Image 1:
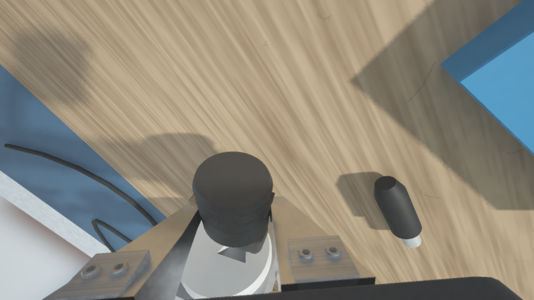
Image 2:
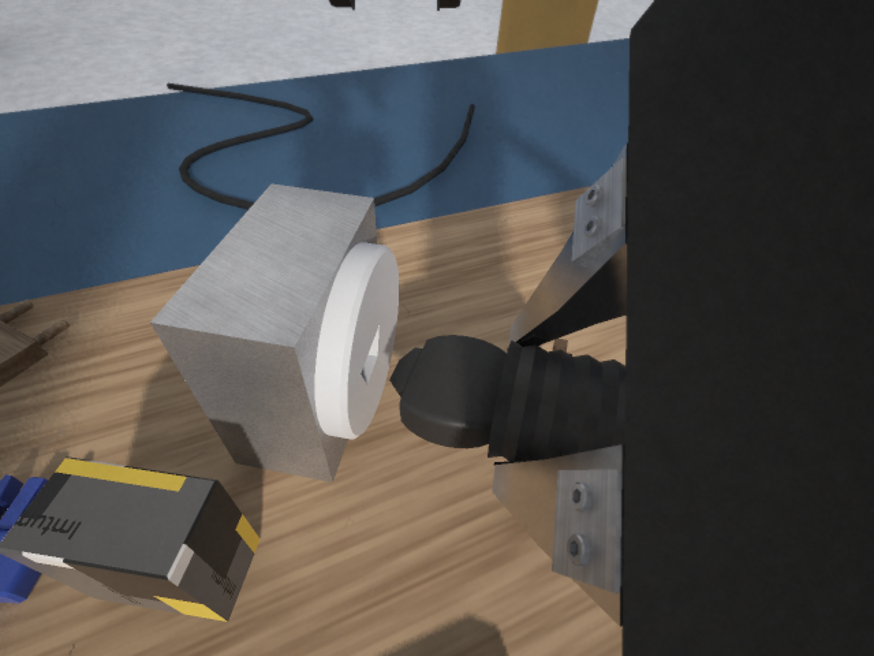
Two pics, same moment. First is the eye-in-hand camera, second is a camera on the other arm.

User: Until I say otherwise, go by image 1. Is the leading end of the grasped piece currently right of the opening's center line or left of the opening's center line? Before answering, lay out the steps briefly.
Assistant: Tip at [238, 242], opening at [234, 250]
Gap along the axis ≈ 8.4 mm
Pushed straight in, it lands at [239, 249]
Its miss has a component of 5.3 px right
Scale that way ≈ 1.52 px/mm
Offset = 5.3 / 1.52 = 3.5 mm
Answer: right

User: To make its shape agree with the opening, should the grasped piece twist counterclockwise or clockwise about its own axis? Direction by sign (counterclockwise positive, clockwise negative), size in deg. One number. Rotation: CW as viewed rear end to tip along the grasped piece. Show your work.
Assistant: Across its tip, its midline runs from [232, 240] to [244, 245]
Matched to the opening, that would run from [232, 240] to [244, 244]
So it's rolled about 2° clockwise
Answer: 2

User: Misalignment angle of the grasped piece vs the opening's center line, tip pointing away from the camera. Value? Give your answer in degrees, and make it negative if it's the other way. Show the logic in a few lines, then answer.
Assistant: If it were straight, the grasped piece would be seen about 31° from end-on
It's seen about 24° from end-on
Its rear end leans 31 - 24 = 7° closer to the camera, so its tip points farther from the camera
Answer: 7

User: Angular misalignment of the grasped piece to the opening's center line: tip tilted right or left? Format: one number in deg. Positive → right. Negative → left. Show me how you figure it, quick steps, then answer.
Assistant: Tip at [238, 242]
50 mm back along its center line: [234, 199]
If it were straight, that would be at [228, 190]
The difference has a component of 4.1 px right
At about 2.0 px/mm, that's 4.1 / 2.0 = 2.0 mm
Its rear end leans asin(2.0 / 50) = 2° that way, so its tip points left
Answer: -2
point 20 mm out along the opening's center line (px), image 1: [230, 233]
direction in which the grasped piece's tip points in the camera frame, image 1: [-0.05, 0.73, 0.69]
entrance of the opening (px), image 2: [371, 359]
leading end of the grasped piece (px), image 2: [394, 374]
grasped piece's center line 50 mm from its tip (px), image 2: [553, 409]
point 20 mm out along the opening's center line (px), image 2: [432, 370]
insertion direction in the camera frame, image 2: [-0.98, -0.16, 0.09]
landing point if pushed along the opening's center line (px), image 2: [369, 370]

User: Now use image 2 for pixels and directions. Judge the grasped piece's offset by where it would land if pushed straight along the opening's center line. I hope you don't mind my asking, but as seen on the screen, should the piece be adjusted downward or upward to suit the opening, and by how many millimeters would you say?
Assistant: Upward, 3.5 mm
